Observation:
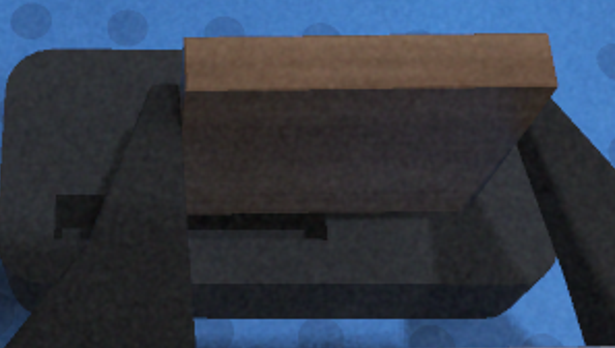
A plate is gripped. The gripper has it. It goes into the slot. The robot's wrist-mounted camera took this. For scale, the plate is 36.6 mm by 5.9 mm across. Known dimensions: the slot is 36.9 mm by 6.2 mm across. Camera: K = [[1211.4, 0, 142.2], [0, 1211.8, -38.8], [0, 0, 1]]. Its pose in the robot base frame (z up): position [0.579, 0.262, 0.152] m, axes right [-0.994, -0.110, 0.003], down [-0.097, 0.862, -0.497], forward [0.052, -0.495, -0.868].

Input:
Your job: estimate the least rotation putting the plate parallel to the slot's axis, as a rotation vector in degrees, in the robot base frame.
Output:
[0, 0, 0]
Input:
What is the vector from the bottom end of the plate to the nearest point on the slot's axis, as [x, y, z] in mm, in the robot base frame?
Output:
[15.8, 1.0, 0.0]
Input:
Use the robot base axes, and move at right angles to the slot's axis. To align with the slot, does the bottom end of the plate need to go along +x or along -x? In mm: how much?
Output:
+x, 15.8 mm
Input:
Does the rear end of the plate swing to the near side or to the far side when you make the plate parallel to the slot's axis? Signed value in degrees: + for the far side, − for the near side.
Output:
0.0
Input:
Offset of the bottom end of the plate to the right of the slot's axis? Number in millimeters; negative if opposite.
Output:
15.4
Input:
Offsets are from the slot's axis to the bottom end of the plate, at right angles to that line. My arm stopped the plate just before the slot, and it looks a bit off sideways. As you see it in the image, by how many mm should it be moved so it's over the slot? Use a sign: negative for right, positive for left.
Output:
+15.4 mm
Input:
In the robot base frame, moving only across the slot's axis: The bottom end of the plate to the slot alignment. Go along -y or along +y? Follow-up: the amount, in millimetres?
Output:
+y, 1.0 mm
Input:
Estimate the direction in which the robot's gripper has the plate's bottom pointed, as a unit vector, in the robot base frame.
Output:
[0.00, 0.00, -1.00]
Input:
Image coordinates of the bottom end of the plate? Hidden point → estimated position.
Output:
[319, 190]
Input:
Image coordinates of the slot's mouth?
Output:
[190, 217]
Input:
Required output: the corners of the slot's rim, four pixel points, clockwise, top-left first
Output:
[55, 194], [324, 195], [327, 239], [54, 239]
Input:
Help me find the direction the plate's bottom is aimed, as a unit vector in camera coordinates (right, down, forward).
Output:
[0.00, 0.50, 0.87]
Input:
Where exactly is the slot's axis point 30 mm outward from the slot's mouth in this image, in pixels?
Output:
[200, 134]
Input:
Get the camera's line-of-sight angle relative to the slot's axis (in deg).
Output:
18.1°
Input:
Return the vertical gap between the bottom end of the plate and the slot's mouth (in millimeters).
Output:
12.9 mm
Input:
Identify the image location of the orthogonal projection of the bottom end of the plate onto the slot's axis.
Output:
[194, 185]
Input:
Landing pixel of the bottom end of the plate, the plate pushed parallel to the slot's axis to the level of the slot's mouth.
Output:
[306, 222]
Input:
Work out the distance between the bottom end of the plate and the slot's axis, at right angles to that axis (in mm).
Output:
15.8 mm
